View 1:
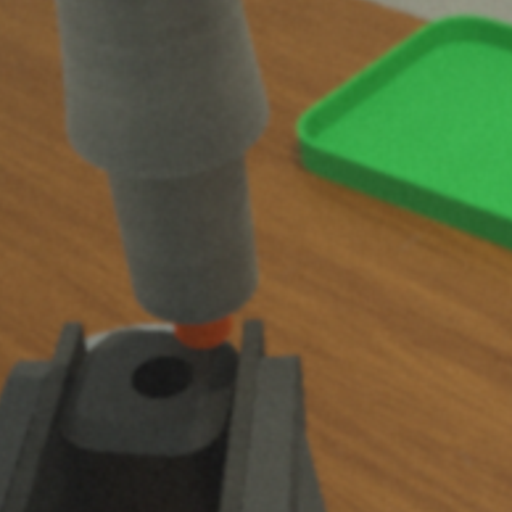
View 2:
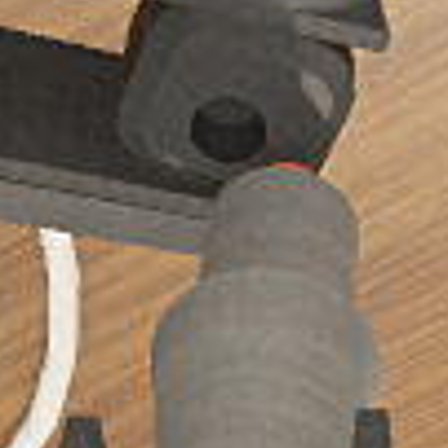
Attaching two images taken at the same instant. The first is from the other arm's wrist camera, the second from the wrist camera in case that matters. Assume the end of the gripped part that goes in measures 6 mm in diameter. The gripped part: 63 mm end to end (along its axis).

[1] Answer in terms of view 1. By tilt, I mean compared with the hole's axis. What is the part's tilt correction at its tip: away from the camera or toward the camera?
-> The tip needs 4° toward the camera.

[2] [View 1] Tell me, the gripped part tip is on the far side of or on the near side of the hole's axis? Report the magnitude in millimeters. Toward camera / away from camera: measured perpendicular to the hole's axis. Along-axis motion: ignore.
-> 5 mm to the far side

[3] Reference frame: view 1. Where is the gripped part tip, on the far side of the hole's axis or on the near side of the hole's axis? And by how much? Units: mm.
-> 5 mm to the far side

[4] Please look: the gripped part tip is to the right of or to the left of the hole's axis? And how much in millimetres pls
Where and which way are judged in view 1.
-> 5 mm right

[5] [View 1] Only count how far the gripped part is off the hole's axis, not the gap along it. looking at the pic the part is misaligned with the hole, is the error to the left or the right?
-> to the right

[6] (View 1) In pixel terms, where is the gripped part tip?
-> [204, 328]

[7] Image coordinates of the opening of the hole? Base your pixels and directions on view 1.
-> [162, 377]

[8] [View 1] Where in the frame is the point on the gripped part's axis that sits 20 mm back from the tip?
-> [177, 169]

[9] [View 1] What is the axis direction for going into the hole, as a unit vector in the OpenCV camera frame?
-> [0.03, 0.71, 0.71]

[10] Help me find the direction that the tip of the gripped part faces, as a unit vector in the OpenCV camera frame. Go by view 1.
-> [0.02, 0.66, 0.75]

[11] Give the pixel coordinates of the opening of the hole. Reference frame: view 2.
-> [228, 130]

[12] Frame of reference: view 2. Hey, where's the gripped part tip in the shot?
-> [289, 191]

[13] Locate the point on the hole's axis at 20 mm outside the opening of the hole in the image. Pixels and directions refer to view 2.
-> [223, 262]

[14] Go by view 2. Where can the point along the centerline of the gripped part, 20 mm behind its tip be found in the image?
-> [273, 324]

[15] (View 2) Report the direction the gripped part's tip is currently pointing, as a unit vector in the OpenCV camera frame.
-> [-0.06, -0.65, 0.76]

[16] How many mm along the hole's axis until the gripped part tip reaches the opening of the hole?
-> 1 mm

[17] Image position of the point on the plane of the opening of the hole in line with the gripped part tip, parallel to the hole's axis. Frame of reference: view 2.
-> [289, 186]

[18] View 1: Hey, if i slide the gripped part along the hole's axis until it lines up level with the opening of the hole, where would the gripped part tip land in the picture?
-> [205, 334]

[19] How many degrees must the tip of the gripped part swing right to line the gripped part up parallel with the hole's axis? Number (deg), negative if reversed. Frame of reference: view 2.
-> -4

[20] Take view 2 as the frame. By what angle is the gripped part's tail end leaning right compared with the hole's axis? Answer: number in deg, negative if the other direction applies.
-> -4
